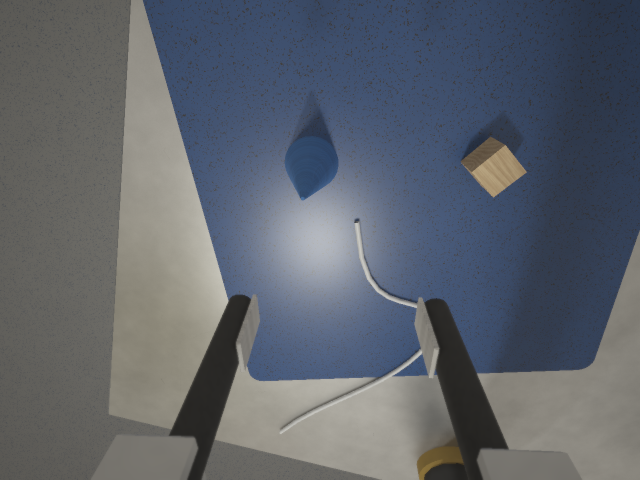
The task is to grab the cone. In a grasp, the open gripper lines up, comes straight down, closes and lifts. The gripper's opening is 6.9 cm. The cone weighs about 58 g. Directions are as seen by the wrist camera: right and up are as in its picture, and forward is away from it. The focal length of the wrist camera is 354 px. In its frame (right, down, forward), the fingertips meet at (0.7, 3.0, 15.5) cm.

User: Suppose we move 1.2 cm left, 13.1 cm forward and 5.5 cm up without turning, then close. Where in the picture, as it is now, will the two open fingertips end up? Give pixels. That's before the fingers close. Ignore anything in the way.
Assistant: (272, 208) and (357, 209)

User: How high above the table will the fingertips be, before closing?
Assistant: 6.4 cm

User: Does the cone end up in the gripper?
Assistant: No.

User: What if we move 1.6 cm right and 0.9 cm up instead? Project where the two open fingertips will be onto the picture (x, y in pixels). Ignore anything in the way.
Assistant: (295, 286) and (453, 289)

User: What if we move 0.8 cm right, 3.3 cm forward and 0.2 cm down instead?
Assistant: (284, 300) and (414, 302)
